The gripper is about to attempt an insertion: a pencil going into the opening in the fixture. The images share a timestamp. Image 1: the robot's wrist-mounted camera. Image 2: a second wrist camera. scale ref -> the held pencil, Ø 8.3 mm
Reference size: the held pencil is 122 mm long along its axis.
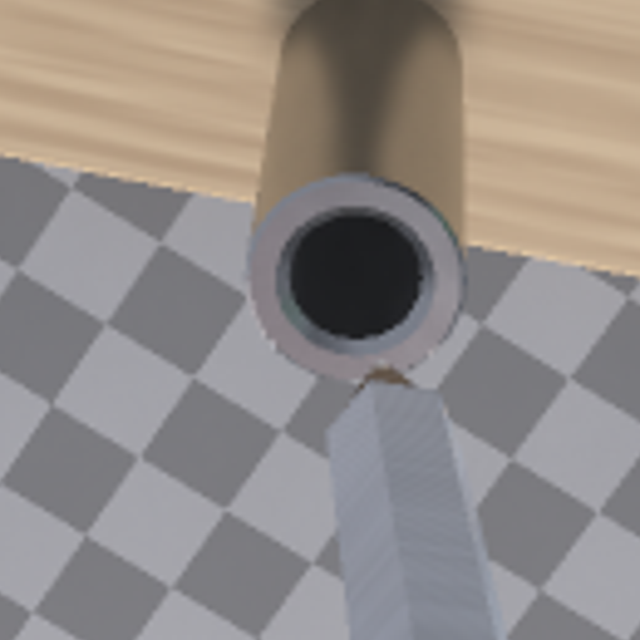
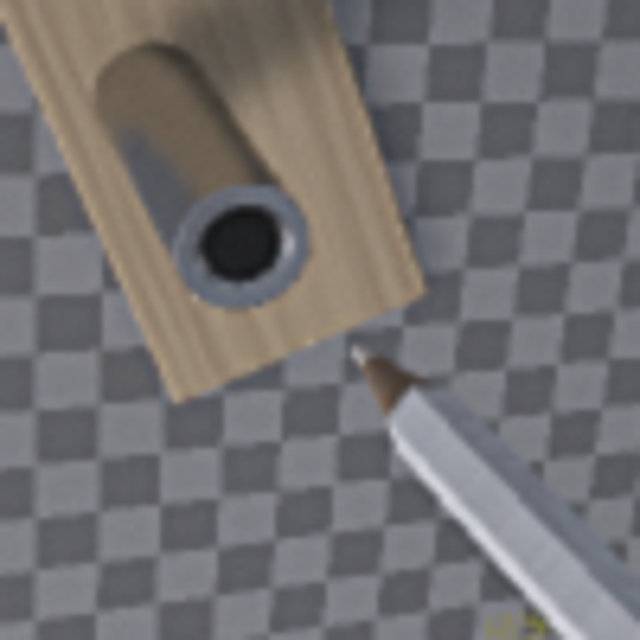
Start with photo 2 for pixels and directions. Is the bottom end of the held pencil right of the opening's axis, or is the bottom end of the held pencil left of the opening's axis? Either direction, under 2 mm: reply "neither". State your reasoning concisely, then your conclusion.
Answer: Leading end at [356, 347], opening at [245, 249]
Gap along the axis ≈ 27.4 mm
Pushed straight in, it lands at [287, 243]
Its miss has a component of 42.9 px right
Scale that way ≈ 8.44 px/mm
Offset = 42.9 / 8.44 = 5.1 mm
Answer: right
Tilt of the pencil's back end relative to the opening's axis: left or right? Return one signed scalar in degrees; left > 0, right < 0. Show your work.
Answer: Leading end at [356, 347]
50 mm back along its center line: [594, 600]
If it were straight, that would be at [531, 610]
The difference has a component of 66.7 px right
At about 11.04 px/mm, that's 66.7 / 11.04 = 6.0 mm
Its back end leans asin(6.0 / 50) = 7° that way, so its leading end points left
Answer: -7
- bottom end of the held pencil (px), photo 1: [380, 366]
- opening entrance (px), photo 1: [355, 281]
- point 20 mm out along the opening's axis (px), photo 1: [347, 386]
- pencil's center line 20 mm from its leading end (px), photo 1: [397, 462]
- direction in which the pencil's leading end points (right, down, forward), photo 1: [0.01, -0.18, 0.98]
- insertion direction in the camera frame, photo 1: [0.08, -0.28, 0.96]
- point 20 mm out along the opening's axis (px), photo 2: [291, 324]
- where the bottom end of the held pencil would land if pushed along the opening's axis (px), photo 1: [387, 223]
